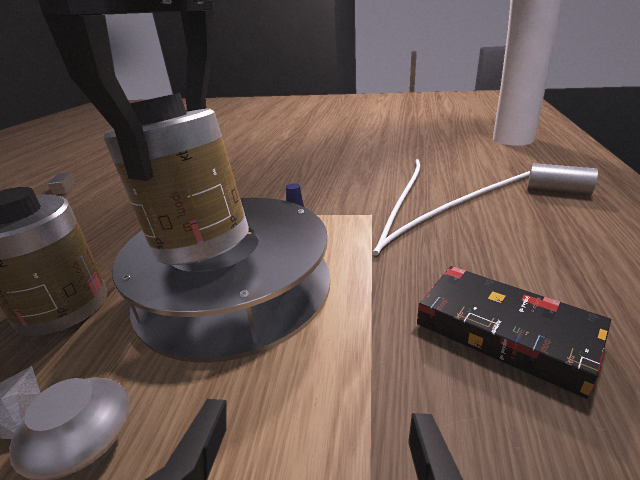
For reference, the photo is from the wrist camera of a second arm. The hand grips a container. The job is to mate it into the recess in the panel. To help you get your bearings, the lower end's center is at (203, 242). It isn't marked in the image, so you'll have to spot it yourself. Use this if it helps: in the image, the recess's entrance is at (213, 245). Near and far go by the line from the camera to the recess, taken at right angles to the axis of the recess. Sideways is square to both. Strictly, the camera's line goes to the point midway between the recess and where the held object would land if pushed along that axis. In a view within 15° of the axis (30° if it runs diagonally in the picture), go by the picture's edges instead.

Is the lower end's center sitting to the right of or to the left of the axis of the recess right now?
Left
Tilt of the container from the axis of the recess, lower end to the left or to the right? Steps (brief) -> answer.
Lower end at (203, 242)
50 mm back along its center line: (177, 170)
If it were straight, that would be at (184, 172)
The difference has a component of 6.8 px to the left
At about 1.71 px/mm, that's 6.8 / 1.71 = 4.0 mm
Its rear end leans asin(4.0 / 50) = 5° that way, so its lower end points to the right
Answer: Right
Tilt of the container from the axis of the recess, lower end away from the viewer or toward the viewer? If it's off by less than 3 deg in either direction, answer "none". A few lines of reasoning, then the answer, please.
If it were straight, the container would be seen about 61° from end-on
It's seen about 70° from end-on
Its rear end leans 70 - 61 = 9° away from the viewer, so its lower end points toward the viewer
Answer: Toward
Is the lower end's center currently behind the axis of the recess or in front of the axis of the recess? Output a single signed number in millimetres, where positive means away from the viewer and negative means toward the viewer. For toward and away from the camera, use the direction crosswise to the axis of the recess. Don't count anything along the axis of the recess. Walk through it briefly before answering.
Lower end at (203, 242), recess at (213, 245)
Gap along the axis ≈ 11.5 mm
Pushed straight in, it lands at (206, 256)
Its miss has a component of 9.5 px toward the viewer
Scale that way ≈ 0.71 px/mm
Offset = 9.5 / 0.71 = 13.4 mm
Answer: -13.4
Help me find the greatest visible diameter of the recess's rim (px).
93 px
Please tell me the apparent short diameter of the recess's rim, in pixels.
44 px
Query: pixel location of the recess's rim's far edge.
(208, 226)
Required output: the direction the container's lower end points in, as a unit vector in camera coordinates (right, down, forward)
[0.19, 0.89, 0.41]
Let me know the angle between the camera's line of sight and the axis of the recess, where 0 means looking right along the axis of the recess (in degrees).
61 deg
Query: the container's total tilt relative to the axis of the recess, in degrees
9 deg
